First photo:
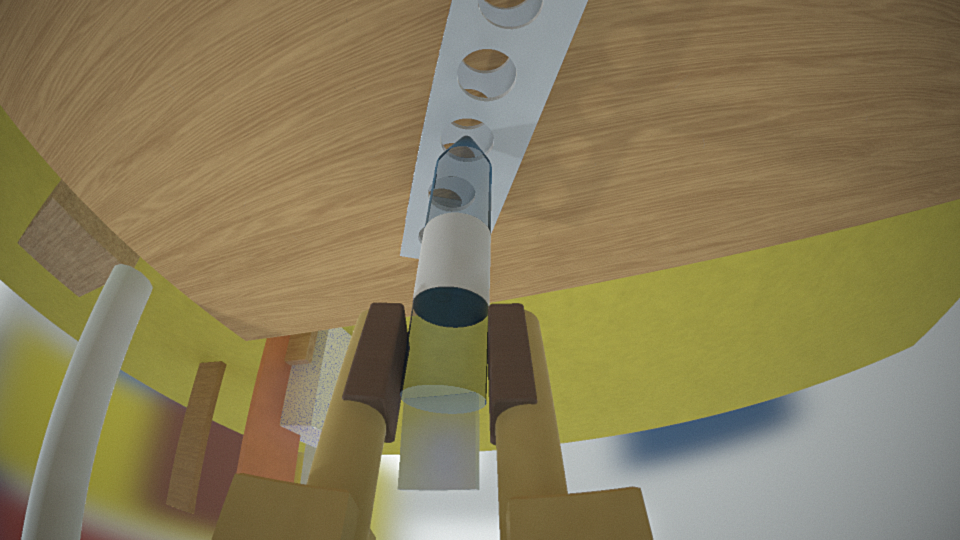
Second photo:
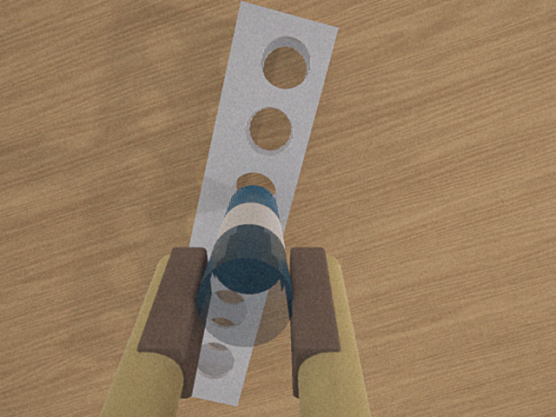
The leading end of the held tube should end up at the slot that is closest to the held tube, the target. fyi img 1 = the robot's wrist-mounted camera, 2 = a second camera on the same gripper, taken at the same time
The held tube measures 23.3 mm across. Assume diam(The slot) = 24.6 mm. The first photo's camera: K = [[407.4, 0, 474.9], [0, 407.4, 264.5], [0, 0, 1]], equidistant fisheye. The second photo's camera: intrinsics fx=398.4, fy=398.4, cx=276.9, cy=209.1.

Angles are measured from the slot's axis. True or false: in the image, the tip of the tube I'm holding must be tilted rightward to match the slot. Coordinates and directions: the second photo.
True
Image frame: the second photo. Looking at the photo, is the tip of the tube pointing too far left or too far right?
It's pointing too far left.
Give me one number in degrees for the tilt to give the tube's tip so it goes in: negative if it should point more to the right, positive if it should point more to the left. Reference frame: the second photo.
-2°
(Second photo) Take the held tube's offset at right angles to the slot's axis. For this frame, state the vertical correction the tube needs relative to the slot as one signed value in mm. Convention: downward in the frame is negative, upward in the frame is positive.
+1.8 mm
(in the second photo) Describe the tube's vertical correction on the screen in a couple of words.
Move it up
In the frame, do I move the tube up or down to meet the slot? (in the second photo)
up
